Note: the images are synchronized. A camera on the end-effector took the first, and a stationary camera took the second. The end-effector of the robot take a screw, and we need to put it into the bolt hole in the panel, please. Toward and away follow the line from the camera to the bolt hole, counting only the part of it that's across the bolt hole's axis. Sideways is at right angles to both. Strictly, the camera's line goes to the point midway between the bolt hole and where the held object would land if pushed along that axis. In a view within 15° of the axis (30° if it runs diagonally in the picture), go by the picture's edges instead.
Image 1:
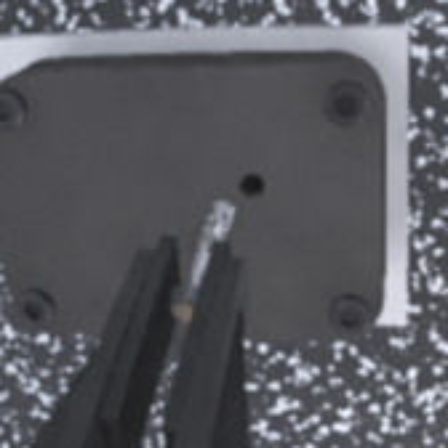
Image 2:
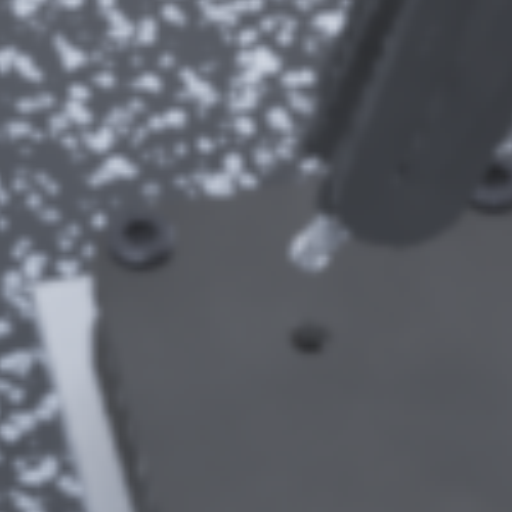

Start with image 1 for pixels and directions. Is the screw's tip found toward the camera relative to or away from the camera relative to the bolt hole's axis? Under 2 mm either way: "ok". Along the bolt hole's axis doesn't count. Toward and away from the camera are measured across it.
ok
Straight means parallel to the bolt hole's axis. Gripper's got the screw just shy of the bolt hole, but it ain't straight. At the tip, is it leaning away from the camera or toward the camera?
Toward
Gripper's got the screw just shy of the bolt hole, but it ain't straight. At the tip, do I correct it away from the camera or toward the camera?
Away
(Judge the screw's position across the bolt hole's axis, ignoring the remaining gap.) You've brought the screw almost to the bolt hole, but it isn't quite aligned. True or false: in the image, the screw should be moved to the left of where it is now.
False
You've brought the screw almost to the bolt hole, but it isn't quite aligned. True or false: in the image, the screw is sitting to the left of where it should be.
True
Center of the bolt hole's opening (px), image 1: (251, 185)
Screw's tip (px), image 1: (223, 208)
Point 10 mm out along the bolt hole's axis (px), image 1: (240, 208)
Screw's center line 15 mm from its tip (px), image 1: (192, 296)
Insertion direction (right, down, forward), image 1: [0.03, -0.36, 0.93]
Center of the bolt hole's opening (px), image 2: (309, 337)
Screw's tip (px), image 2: (305, 256)
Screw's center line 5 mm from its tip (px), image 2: (334, 224)
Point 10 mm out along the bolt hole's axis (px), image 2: (312, 263)
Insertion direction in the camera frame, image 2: [0.02, 0.59, 0.80]
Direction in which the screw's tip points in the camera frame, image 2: [-0.48, 0.49, 0.73]
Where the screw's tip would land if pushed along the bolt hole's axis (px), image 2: (301, 352)
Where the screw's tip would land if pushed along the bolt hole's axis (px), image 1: (240, 178)
